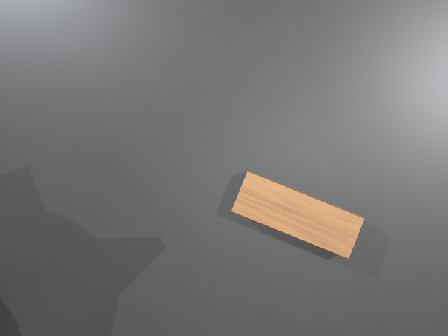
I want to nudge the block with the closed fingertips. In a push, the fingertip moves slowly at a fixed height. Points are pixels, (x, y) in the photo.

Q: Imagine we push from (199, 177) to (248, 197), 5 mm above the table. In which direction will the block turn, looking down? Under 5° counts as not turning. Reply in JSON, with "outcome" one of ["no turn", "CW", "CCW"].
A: {"outcome": "no turn"}
